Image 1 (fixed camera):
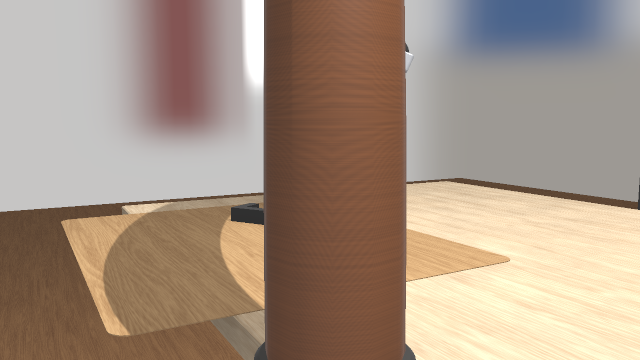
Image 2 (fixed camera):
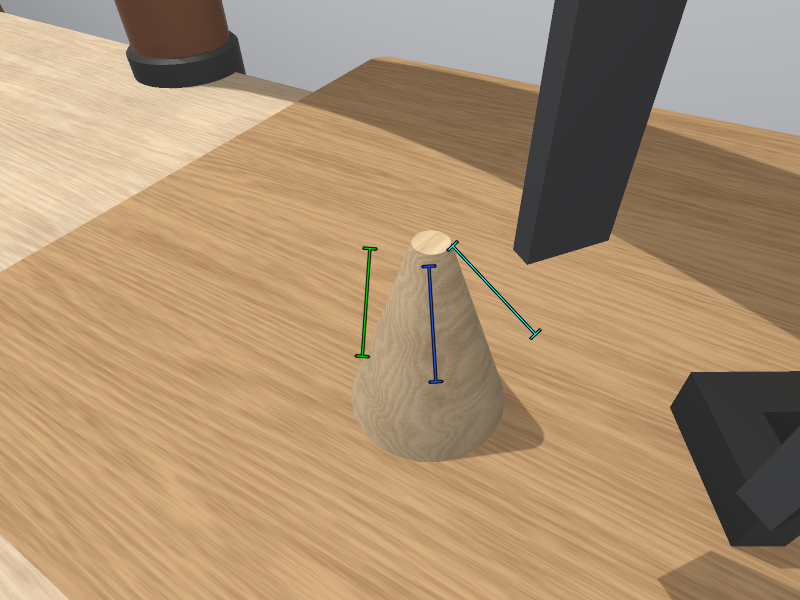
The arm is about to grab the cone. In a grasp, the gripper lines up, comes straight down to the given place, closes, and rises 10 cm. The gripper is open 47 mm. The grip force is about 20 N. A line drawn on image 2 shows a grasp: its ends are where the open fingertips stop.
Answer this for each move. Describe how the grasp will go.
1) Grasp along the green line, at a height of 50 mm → It slips out as the fingers close.
